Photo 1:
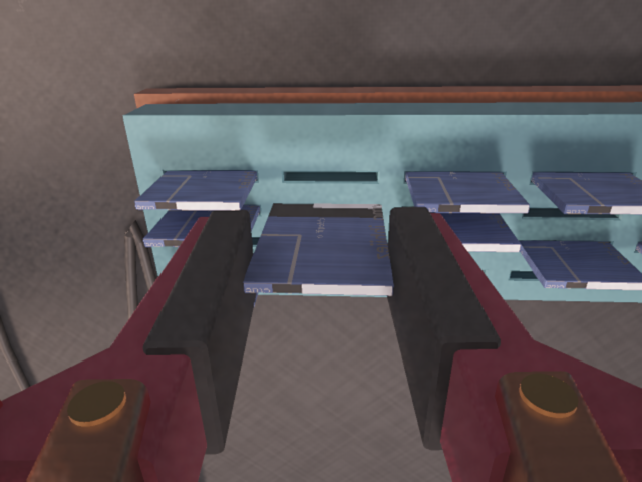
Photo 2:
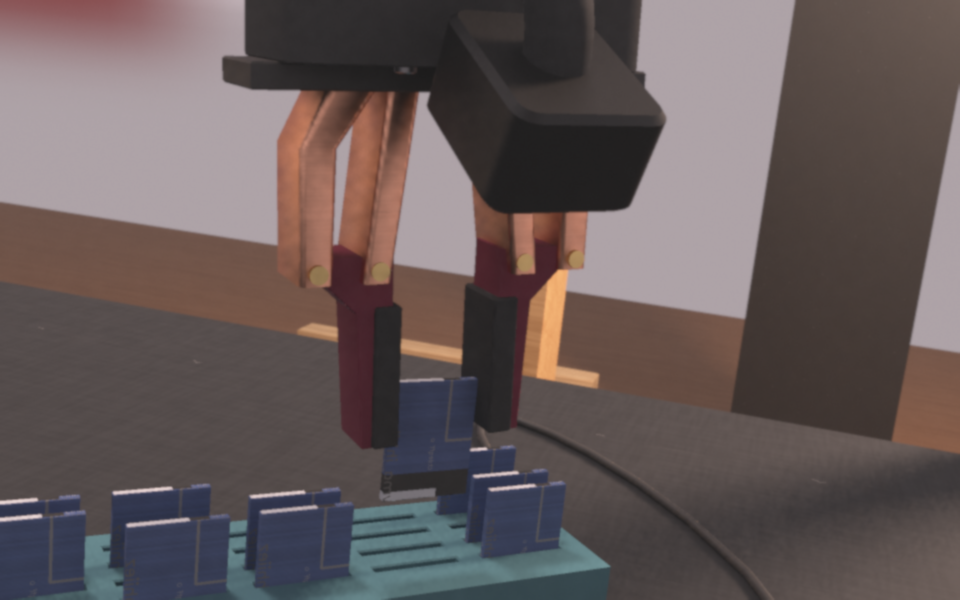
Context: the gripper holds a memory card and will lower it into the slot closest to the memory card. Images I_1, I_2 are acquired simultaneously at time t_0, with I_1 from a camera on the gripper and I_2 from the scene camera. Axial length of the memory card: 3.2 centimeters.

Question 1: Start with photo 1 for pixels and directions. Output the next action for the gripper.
It's lined up and straight, so guide it straight in.
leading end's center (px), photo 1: (327, 207)
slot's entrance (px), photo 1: (330, 176)
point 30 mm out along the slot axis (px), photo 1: (324, 228)
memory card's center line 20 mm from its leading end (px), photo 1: (321, 252)
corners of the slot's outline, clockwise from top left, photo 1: (283, 171), (378, 172), (377, 182), (283, 181)
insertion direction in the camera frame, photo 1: [0.06, -0.47, 0.88]
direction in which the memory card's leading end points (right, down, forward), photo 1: [0.06, -0.47, 0.88]
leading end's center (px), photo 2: (423, 496)
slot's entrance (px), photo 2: (416, 563)
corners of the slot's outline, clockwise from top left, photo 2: (371, 567), (455, 556), (460, 560), (375, 571)
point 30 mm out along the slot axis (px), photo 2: (427, 457)
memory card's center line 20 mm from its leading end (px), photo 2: (430, 423)
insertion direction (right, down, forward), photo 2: [-0.10, 0.97, 0.21]
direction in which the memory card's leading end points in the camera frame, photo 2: [-0.10, 0.97, 0.21]
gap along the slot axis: 19.2 mm
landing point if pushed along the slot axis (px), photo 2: (416, 563)
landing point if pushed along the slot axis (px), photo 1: (330, 177)
